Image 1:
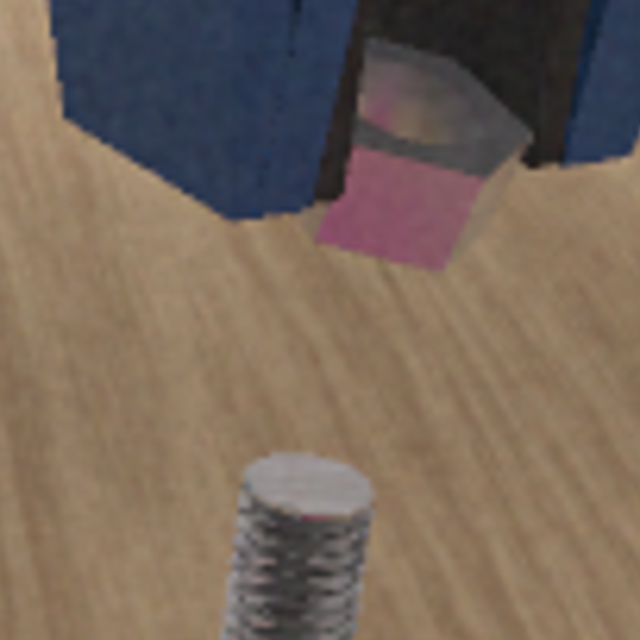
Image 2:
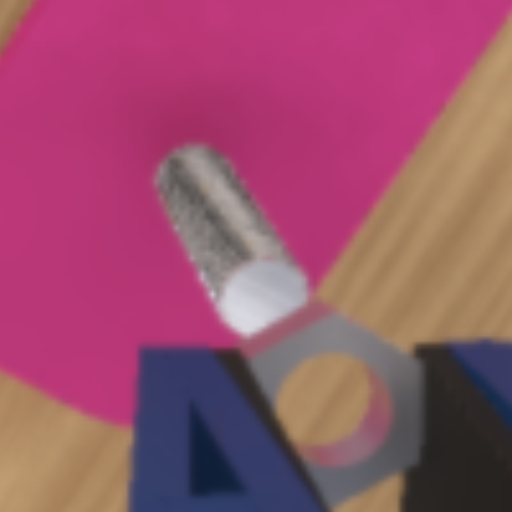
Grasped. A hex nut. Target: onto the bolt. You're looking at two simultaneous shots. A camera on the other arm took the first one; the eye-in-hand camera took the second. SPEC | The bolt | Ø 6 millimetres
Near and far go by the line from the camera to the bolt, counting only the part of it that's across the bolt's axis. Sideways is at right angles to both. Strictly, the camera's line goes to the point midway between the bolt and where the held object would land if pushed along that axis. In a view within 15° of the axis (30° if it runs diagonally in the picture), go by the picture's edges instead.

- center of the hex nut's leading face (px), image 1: x=363, y=199
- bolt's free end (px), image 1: x=309, y=481
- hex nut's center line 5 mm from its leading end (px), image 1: x=406, y=103
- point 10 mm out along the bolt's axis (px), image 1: x=338, y=273
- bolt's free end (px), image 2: x=264, y=299
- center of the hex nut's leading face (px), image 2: x=314, y=391
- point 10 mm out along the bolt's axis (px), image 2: x=306, y=369
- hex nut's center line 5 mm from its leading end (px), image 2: x=333, y=410
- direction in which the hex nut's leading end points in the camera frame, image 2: [0.06, -0.02, 1.00]
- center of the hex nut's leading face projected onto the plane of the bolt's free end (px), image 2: x=257, y=294
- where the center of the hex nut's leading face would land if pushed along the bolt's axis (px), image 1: x=323, y=483
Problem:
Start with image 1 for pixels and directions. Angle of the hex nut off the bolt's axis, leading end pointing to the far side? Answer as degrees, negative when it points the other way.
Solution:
9
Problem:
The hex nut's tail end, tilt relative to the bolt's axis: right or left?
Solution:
right
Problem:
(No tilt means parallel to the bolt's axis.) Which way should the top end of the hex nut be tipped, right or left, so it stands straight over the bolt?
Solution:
It should be tipped left.
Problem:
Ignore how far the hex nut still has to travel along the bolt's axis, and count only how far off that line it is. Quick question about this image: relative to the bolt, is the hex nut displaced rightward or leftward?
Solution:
It's displaced rightward.
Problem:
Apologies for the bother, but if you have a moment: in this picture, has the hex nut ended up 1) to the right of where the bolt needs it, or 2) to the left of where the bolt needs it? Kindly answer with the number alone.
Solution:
1
